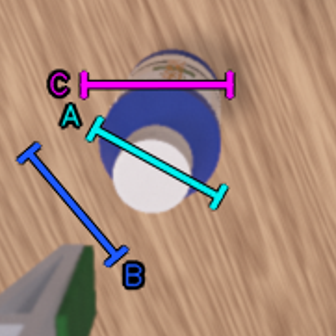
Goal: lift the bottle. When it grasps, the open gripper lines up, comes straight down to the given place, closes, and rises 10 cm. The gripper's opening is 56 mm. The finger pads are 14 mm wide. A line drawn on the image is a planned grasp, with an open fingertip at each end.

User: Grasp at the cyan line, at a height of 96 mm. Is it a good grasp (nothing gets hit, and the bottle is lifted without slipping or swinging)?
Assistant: Yes
